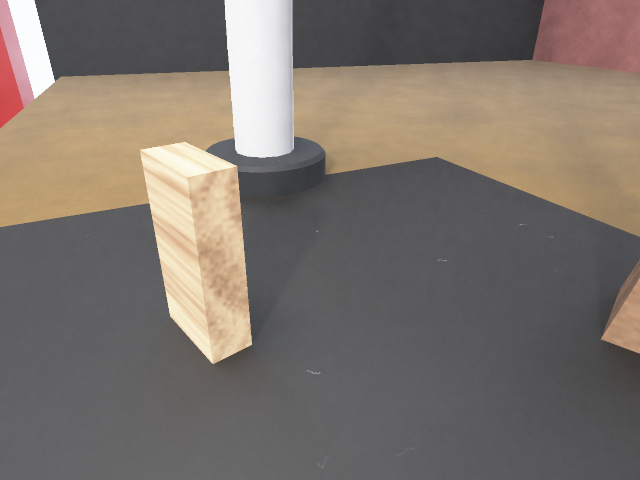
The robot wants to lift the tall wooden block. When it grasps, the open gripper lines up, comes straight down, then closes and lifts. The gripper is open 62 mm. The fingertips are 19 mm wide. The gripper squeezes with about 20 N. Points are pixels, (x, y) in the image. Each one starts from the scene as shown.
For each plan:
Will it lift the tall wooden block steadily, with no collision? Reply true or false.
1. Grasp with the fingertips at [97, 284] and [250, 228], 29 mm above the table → true
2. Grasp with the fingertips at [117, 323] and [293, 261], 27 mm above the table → true
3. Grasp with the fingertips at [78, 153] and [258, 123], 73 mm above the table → false
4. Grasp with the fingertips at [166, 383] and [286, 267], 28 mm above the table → false
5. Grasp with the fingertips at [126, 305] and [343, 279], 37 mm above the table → false
